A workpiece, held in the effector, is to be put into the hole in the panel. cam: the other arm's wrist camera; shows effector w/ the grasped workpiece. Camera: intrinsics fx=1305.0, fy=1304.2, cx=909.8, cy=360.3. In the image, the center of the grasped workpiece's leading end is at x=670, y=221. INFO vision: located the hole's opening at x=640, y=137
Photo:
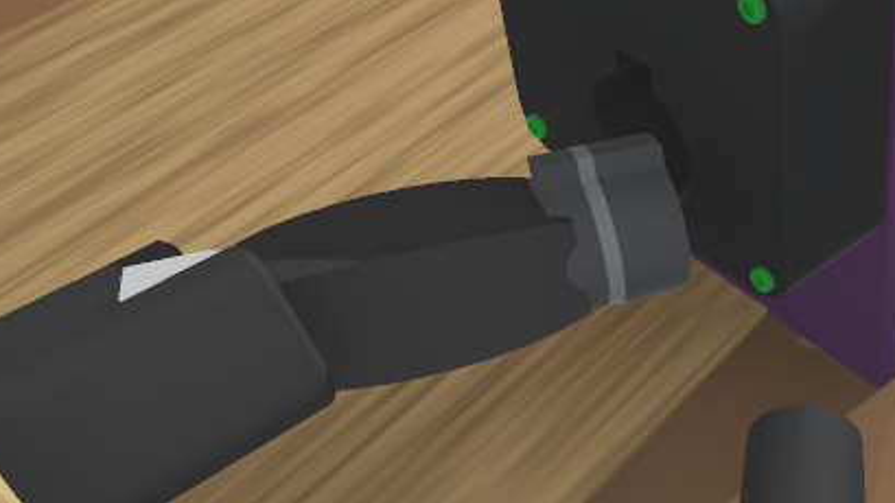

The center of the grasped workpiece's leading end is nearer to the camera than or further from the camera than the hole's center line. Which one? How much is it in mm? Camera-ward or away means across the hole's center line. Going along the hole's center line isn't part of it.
10.6 mm nearer
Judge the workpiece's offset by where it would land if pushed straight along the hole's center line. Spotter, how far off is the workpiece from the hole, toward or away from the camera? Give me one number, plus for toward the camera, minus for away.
+10.6 mm
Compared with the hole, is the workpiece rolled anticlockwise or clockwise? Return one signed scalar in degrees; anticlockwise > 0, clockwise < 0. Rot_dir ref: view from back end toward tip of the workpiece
+17.7
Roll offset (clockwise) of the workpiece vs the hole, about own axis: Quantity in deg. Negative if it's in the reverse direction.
-17.7
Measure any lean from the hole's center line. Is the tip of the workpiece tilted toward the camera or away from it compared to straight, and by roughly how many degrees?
Toward the camera, 16.3°
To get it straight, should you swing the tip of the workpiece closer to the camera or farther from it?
farther
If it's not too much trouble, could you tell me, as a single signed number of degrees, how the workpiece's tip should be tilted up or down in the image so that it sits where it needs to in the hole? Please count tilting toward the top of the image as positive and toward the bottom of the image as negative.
+17.7°
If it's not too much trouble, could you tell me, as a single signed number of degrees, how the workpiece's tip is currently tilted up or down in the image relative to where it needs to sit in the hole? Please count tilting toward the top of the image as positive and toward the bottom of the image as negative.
-17.7°
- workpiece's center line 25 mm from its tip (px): x=508, y=257
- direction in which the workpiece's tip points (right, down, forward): [0.90, -0.26, 0.35]
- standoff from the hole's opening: 9.0 mm
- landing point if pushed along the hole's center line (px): x=712, y=194
